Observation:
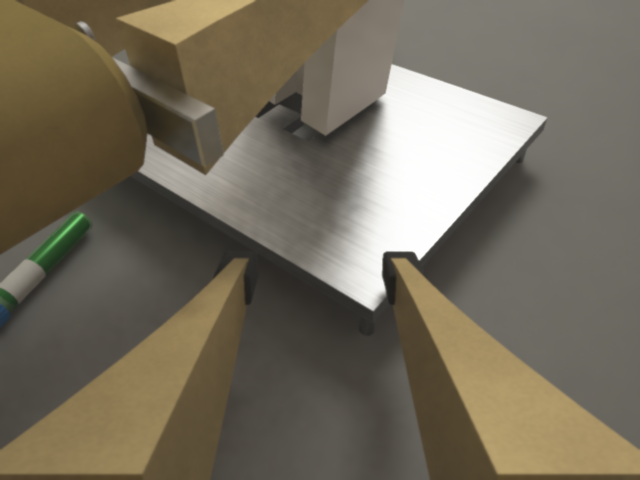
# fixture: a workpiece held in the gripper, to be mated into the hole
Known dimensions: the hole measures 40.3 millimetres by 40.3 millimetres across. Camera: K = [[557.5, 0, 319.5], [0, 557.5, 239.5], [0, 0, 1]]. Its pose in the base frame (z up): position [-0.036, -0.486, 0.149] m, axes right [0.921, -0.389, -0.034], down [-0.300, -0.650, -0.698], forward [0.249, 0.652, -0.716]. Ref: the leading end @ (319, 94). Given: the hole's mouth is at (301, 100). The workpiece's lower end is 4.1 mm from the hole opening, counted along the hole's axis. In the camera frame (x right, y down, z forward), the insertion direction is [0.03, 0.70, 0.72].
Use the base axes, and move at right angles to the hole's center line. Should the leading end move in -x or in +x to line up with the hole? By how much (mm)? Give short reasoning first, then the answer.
Move right ≈ -7.7 mm, along [0.94, -0.35, 0.00]
Move away from the camera ≈ 3.2 mm, along [0.35, 0.94, 0.00]
x: -7.7 × 0.94 + 3.2 × 0.35 = -6.1 mm
So: -x, 6.1 mm
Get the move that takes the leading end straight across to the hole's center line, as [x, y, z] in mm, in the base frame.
[-6.1, 5.7, 0.0]
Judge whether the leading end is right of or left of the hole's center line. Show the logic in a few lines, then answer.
Leading end at (319, 94), hole at (301, 100)
Gap along the axis ≈ 4.1 mm
Pushed straight in, it lands at (320, 103)
Its miss has a component of 18.1 px right
Scale that way ≈ 2.35 px/mm
Offset = 18.1 / 2.35 = 7.7 mm
So: right
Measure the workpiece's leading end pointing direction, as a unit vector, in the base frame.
[-0.07, 0.11, -0.99]
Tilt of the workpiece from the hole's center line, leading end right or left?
left
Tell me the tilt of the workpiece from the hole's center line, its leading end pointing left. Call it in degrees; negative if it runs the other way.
6
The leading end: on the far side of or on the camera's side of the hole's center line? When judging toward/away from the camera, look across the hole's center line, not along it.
camera's side
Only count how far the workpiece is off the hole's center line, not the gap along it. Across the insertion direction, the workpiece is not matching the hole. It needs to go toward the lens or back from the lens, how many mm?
Back from the lens, 3.2 mm.
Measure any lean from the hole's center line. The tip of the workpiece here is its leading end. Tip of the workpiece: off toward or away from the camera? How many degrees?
Away, 4°
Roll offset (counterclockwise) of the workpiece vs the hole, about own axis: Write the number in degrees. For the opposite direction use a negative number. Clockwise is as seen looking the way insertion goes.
-2
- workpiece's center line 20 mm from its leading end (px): (323, 51)
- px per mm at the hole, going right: 2.3
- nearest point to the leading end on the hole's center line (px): (301, 91)
